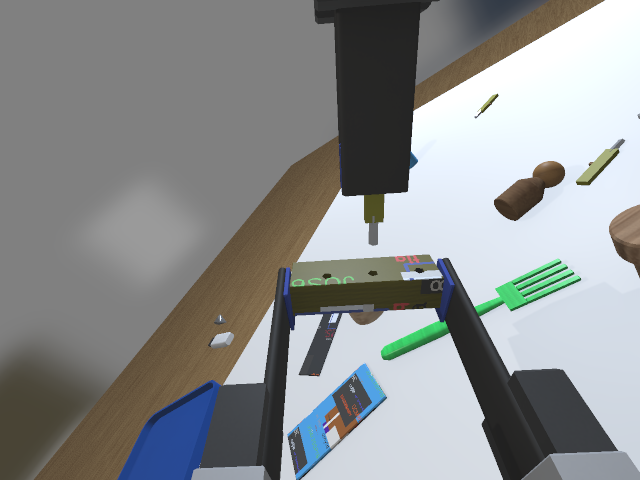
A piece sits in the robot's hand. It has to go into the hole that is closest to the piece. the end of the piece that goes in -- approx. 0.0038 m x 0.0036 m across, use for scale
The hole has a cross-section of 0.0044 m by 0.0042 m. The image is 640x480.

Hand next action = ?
It's lined up and straight, so slide it straight in.
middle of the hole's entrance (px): (373, 273)
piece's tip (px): (373, 243)
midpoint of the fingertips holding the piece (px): (372, 188)
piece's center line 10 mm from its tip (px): (373, 221)
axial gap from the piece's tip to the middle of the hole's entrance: 15 mm
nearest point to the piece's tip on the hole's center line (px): (373, 243)
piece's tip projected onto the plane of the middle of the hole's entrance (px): (373, 273)
